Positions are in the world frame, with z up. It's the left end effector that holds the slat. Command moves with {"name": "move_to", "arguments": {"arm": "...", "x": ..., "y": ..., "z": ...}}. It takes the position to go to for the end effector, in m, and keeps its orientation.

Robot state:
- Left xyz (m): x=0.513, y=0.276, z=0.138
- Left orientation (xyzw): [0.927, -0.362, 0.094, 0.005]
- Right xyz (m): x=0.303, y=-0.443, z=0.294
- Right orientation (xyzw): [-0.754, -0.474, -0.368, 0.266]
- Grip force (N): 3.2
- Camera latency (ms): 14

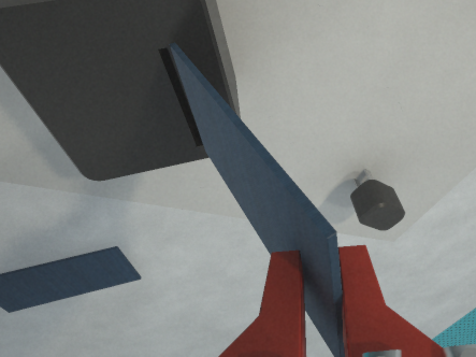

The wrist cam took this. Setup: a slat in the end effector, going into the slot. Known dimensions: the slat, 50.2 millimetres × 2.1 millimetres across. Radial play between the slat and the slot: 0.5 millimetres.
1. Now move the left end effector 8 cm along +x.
{"name": "move_to", "arguments": {"arm": "left", "x": 0.593, "y": 0.276, "z": 0.138}}
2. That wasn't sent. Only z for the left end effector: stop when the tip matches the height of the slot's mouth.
{"name": "move_to", "arguments": {"arm": "left", "x": 0.513, "y": 0.276, "z": 0.133}}
